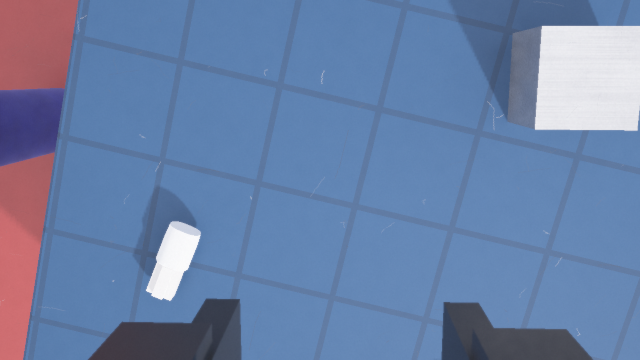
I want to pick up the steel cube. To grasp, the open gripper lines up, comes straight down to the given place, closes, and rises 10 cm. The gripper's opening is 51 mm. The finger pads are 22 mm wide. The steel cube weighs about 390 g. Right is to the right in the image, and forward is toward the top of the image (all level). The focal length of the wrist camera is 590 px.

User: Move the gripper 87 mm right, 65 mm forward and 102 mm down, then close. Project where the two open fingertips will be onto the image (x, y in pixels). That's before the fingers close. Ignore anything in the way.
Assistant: [494, 80] and [623, 80]

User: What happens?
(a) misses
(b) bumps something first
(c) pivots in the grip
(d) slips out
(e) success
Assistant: e
